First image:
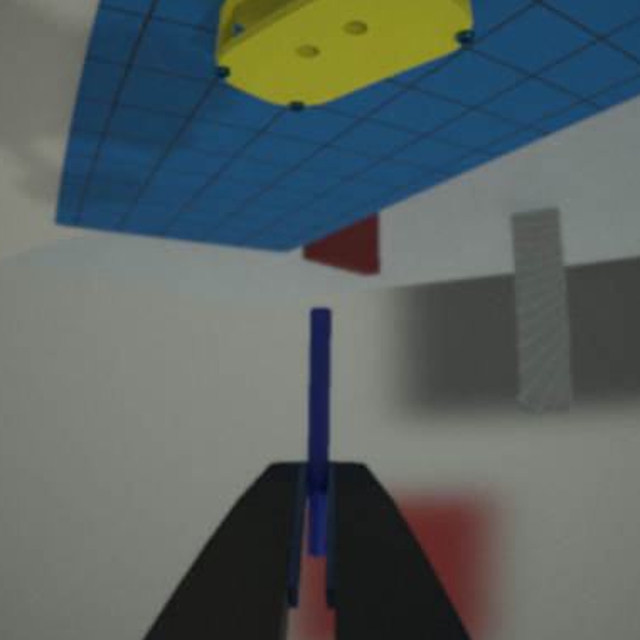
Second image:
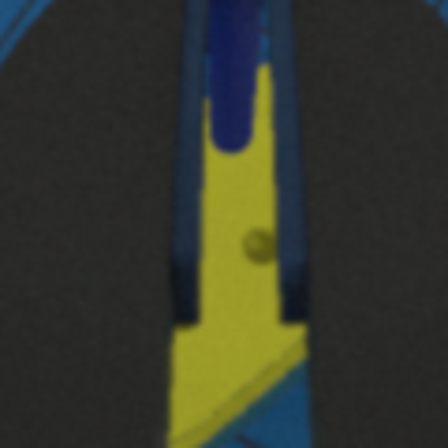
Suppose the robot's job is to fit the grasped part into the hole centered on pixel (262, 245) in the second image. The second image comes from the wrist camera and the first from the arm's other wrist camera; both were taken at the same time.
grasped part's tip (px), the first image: (321,308)
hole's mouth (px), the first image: (307,51)
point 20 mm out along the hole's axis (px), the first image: (305,112)
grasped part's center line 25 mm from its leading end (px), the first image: (319,414)
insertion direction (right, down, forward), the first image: [-0.01, -0.97, 0.24]
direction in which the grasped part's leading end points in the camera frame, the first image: [0.01, -0.97, 0.24]
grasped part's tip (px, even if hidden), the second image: (230,135)
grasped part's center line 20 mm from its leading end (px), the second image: (233,65)
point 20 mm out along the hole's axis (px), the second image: (264,211)
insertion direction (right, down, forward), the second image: [0.01, 0.50, 0.87]
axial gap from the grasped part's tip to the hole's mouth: 74.7 mm
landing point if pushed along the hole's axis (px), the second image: (234,288)
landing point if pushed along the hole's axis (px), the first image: (323,37)
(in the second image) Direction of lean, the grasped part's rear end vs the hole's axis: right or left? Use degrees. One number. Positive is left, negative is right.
-1
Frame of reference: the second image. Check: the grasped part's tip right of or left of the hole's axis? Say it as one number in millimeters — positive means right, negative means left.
-4.9
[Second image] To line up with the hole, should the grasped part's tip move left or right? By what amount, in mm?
right, 4.9 mm
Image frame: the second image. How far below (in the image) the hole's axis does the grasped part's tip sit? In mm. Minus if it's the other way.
7.7
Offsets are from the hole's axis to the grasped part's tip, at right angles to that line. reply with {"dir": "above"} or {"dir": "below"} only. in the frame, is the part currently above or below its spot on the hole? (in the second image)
{"dir": "below"}
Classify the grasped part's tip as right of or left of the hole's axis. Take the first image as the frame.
right
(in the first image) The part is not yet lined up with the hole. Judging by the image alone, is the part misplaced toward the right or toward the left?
Toward the right
